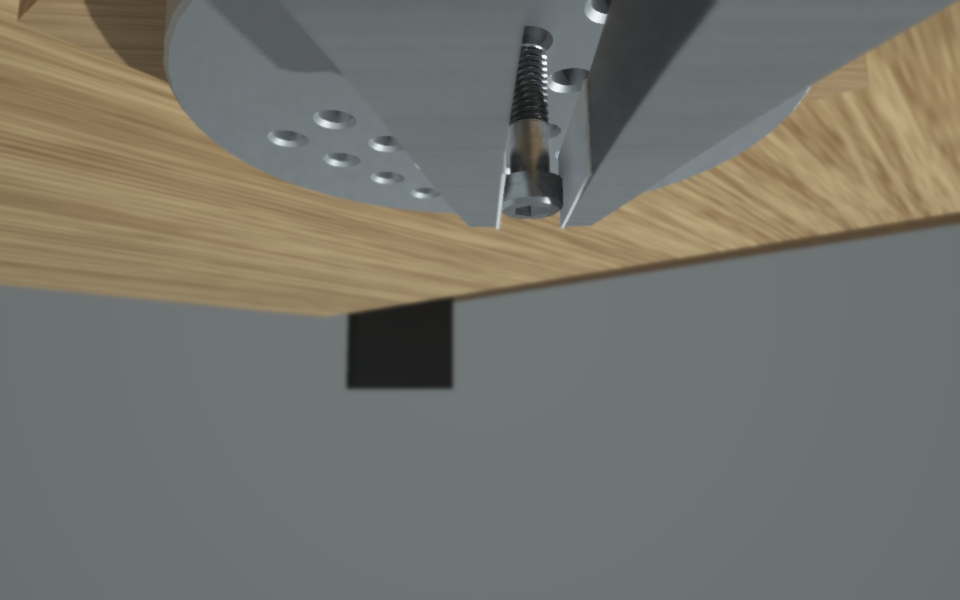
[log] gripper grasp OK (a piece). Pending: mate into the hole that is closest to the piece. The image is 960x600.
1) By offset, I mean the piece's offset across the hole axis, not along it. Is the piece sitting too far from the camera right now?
Yes

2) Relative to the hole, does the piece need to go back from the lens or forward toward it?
Forward toward the lens, 1.1 mm.

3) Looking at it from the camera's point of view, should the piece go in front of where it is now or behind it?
front
